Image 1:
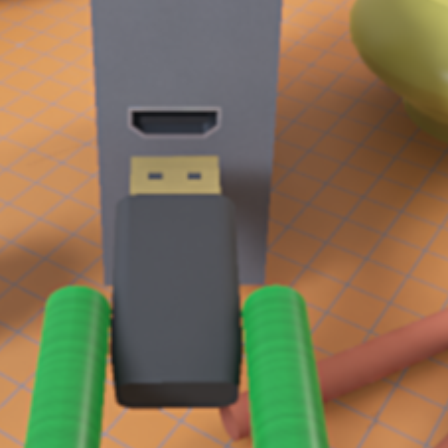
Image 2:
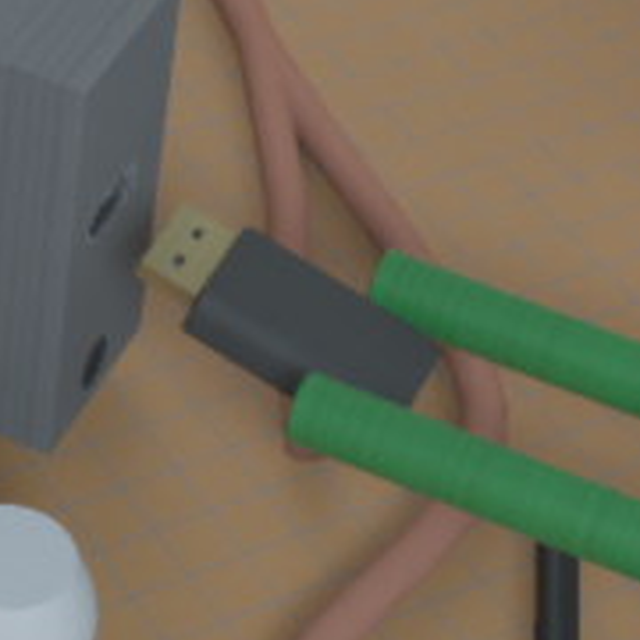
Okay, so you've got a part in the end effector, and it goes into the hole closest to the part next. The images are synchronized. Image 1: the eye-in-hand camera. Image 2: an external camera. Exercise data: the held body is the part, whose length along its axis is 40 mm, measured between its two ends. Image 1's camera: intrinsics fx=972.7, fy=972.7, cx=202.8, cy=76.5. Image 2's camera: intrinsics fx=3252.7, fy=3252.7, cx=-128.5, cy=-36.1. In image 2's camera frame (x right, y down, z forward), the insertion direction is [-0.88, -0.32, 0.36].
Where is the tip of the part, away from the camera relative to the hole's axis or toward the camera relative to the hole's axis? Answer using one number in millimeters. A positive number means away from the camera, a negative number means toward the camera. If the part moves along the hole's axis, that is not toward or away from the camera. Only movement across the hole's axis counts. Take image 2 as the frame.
2.5
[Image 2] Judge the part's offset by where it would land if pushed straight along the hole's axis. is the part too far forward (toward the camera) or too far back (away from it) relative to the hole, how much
too far back, 2.5 mm
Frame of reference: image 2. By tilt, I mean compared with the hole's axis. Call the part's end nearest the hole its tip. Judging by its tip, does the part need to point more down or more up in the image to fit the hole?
down
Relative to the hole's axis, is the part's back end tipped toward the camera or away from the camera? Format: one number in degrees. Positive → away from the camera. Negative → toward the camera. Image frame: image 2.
11
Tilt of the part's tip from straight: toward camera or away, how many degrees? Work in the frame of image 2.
Toward, 11°
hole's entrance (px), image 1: [174, 122]
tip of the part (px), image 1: [174, 164]
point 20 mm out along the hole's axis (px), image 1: [174, 197]
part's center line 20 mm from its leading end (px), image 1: [175, 269]
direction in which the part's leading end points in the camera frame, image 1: [-0.03, -0.72, 0.69]
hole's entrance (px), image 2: [111, 203]
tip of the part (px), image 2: [155, 240]
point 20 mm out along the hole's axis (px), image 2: [248, 255]
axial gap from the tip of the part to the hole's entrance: 6.8 mm
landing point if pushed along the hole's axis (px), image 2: [109, 223]
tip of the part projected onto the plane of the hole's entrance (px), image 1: [174, 140]
